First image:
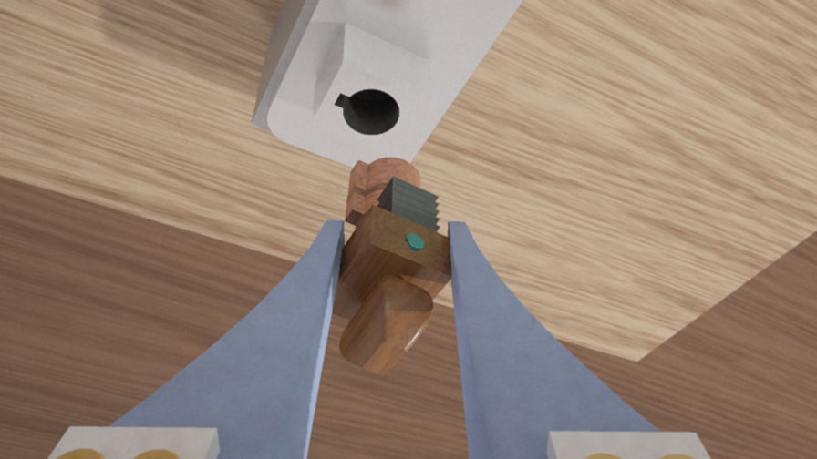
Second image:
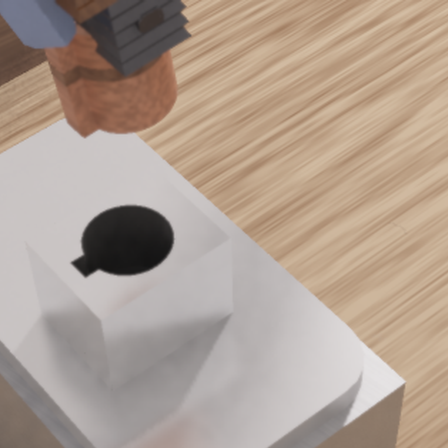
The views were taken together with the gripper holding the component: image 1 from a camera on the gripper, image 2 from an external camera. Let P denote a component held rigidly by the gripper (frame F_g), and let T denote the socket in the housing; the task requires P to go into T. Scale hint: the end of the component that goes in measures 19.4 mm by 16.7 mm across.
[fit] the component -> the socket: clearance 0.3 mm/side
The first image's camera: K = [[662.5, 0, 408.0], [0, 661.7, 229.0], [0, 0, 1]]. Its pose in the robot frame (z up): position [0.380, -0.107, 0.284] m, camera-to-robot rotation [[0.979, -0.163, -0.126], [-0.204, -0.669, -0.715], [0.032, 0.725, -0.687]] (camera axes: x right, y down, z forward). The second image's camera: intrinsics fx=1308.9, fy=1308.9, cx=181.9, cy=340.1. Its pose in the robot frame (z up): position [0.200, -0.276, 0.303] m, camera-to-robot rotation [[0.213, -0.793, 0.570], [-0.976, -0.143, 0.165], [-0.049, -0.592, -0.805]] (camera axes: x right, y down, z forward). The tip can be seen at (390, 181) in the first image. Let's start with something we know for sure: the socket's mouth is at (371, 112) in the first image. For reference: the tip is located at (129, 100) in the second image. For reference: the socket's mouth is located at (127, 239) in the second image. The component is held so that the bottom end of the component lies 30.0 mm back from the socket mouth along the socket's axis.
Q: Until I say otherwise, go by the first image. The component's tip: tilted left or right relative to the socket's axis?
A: right
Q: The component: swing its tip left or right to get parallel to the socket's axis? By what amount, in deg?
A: 2 degrees left
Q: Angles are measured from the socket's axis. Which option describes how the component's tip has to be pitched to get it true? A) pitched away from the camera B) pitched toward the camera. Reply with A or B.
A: B
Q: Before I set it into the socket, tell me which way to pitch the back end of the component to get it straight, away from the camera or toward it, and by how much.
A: Away from the camera by 5°
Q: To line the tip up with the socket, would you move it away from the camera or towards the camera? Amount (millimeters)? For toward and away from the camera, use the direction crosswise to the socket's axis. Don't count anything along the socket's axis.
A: 0.4 mm towards
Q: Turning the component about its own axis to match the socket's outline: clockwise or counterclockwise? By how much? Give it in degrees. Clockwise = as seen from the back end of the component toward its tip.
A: 1 degree counterclockwise
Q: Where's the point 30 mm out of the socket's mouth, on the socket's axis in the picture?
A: (370, 179)
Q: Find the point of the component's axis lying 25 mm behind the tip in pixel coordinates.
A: (388, 243)
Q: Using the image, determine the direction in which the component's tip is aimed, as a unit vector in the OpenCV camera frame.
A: [0.00, -0.66, 0.75]
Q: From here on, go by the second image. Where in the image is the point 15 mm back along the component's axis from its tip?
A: (111, 30)
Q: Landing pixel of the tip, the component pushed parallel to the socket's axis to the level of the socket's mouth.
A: (142, 219)
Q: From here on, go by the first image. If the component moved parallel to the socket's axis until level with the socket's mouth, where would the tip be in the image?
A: (389, 113)
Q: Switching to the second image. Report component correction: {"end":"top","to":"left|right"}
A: {"end":"top","to":"right"}
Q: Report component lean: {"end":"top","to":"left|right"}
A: {"end":"top","to":"left"}
